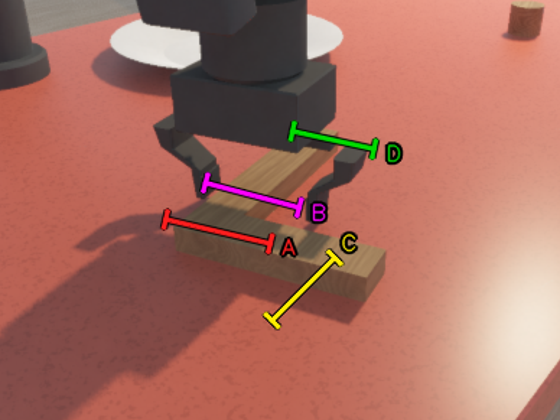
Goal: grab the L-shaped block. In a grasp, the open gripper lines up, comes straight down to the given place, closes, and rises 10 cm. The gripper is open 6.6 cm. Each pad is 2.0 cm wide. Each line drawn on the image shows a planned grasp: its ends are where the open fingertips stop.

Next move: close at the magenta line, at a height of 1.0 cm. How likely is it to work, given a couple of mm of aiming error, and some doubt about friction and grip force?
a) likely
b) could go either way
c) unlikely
a
